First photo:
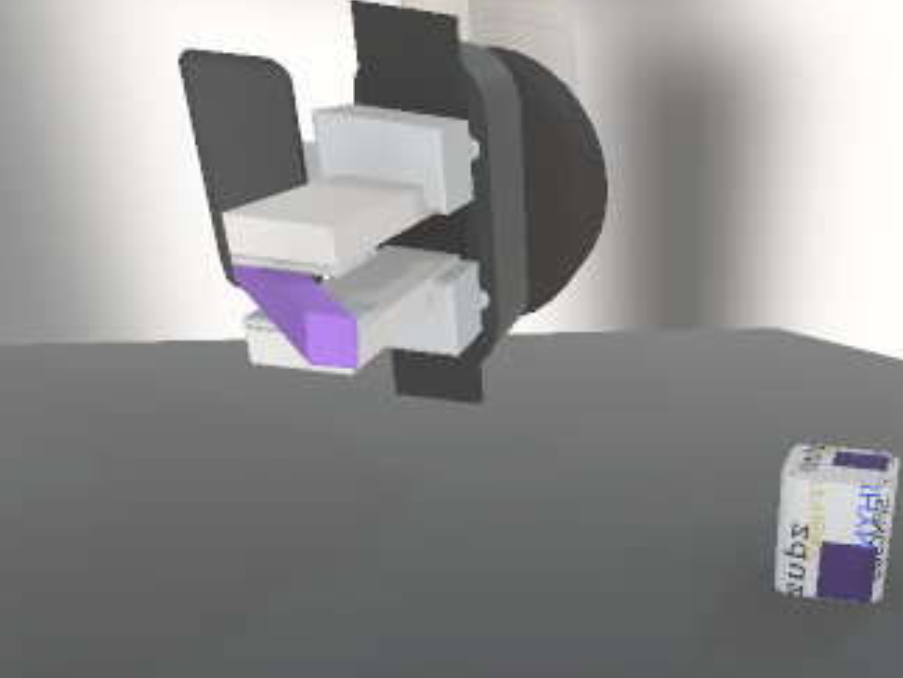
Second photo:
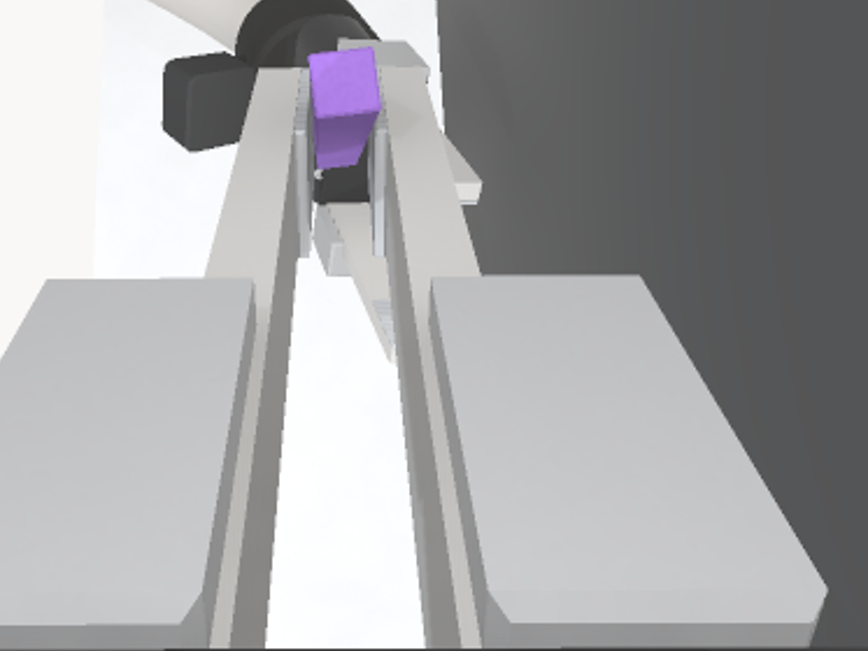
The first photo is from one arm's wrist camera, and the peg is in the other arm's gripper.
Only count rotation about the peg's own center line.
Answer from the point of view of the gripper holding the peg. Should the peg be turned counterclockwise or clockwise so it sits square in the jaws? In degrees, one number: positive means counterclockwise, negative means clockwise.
-7
